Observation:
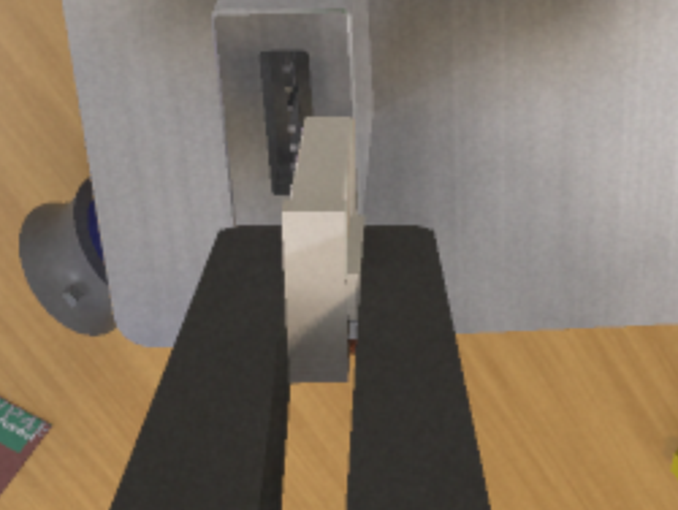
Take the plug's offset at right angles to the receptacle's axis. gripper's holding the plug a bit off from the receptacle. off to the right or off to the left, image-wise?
to the right
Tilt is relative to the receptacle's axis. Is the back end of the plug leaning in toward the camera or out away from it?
away
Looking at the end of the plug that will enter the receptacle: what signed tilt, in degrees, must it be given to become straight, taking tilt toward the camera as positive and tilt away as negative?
-2°
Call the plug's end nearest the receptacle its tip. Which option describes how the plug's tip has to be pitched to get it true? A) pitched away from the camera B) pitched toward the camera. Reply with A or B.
A
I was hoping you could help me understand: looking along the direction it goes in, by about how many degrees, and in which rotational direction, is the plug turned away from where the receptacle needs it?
2° clockwise
